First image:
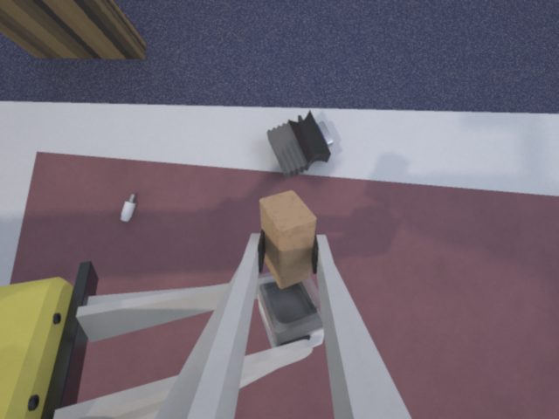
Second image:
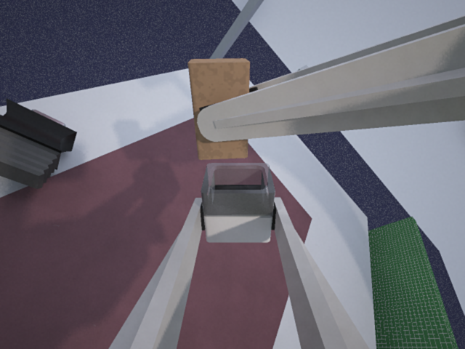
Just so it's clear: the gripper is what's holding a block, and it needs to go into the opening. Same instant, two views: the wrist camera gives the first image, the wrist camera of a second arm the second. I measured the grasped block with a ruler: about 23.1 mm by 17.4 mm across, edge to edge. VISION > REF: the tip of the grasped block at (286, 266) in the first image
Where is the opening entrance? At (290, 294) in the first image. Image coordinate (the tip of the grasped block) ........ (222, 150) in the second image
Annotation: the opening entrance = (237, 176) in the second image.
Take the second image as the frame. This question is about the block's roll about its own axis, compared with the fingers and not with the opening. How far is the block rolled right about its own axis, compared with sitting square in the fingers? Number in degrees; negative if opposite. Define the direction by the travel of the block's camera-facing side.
27
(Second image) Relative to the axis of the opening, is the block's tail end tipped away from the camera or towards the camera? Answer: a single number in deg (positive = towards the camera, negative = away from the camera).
0
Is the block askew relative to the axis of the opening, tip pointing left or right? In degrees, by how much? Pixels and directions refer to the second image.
0°
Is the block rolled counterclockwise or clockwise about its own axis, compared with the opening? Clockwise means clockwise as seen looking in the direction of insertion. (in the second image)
counterclockwise
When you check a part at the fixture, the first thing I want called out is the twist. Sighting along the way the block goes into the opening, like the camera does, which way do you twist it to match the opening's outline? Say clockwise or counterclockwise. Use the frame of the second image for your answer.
clockwise
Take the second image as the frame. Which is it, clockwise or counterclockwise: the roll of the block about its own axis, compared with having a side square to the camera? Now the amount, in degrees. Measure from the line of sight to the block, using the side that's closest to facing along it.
1° counterclockwise
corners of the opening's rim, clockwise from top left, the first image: (264, 280), (299, 269), (319, 309), (280, 323)
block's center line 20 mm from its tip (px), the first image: (286, 240)
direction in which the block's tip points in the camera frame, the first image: [-0.01, 0.76, 0.65]
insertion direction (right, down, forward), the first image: [-0.01, 0.76, 0.65]
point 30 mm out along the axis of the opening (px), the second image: (237, 120)
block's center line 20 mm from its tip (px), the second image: (220, 110)
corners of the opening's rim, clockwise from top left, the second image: (214, 166), (261, 166), (265, 188), (210, 188)
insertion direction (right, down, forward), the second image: [0.01, 0.85, 0.53]
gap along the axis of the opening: 15.0 mm
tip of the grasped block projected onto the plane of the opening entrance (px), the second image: (223, 176)
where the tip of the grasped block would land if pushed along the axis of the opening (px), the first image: (285, 283)
